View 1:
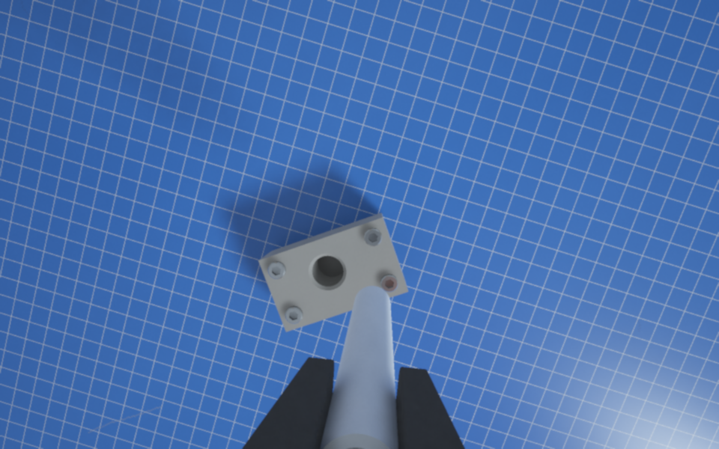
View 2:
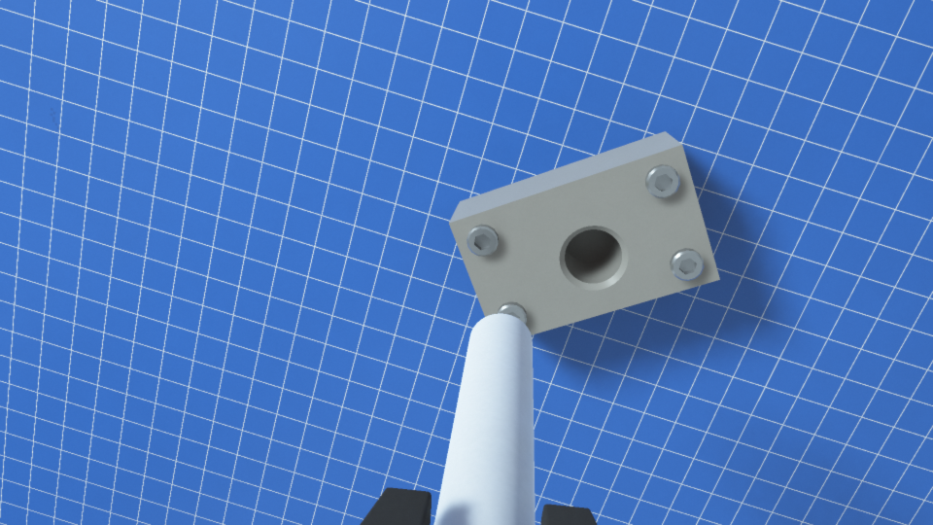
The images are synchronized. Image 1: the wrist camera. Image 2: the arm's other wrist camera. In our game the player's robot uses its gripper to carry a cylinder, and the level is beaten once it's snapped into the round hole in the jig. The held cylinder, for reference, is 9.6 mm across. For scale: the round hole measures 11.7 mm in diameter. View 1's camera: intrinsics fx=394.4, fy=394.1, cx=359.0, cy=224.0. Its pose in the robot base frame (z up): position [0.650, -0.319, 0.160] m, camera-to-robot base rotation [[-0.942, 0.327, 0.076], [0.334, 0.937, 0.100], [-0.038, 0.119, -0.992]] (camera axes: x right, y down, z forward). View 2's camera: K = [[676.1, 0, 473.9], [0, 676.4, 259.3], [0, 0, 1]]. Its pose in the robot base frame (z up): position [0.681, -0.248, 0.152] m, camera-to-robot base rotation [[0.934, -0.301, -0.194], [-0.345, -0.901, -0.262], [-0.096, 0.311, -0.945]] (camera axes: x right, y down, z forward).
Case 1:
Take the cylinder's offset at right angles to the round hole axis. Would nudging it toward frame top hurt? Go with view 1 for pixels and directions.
Yes
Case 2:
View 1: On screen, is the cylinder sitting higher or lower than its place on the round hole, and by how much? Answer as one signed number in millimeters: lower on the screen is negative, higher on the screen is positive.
+1.1 mm
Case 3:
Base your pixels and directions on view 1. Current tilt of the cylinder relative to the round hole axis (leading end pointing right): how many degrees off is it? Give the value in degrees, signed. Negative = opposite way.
1
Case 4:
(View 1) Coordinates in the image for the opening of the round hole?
(327, 271)
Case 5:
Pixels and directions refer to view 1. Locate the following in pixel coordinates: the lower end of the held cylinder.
(372, 302)
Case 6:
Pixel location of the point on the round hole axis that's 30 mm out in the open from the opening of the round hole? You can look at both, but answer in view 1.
(315, 296)
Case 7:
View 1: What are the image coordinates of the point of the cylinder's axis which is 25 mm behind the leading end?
(369, 340)
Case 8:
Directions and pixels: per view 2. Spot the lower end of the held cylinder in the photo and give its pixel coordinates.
(501, 339)
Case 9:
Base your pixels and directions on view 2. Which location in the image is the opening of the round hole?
(593, 258)
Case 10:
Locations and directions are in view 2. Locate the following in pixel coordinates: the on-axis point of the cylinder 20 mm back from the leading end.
(495, 407)
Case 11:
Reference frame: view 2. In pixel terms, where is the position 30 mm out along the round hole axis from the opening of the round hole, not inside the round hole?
(606, 315)
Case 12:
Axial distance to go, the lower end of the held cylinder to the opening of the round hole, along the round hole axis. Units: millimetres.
37.9 mm
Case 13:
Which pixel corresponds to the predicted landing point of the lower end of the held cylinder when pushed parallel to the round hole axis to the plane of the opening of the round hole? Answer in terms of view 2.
(511, 262)
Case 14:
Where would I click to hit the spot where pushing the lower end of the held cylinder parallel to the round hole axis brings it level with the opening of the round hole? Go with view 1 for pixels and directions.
(373, 269)
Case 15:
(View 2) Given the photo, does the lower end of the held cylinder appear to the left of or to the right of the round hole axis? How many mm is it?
left, 16.7 mm
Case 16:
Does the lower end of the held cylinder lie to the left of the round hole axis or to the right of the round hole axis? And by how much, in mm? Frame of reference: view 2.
left, 16.7 mm
